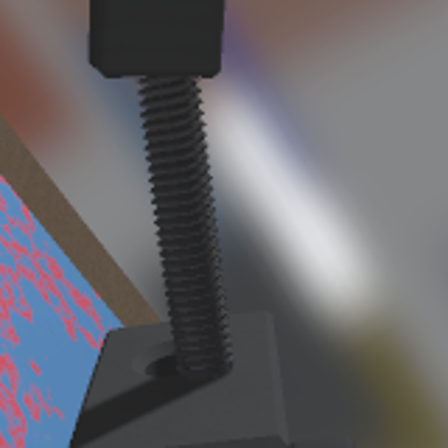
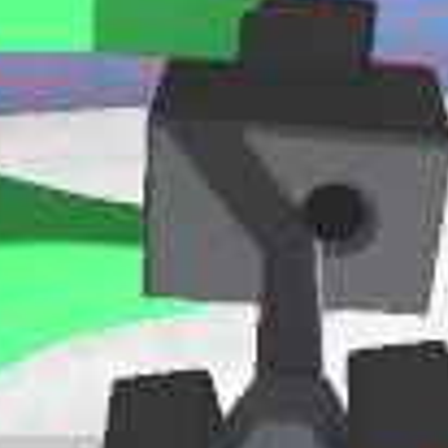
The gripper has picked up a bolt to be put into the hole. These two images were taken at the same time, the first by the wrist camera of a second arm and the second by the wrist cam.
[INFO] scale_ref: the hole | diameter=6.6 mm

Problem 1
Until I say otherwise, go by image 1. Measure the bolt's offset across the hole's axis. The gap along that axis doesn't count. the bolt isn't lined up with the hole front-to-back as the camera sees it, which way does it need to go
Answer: back, away from the camera

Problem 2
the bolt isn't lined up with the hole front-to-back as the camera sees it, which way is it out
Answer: forward, toward the camera

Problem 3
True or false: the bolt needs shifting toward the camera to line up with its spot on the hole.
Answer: False

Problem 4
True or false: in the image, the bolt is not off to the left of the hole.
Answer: True

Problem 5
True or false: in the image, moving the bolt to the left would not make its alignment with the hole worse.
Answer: True

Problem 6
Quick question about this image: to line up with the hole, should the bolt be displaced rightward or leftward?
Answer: It should be displaced leftward.
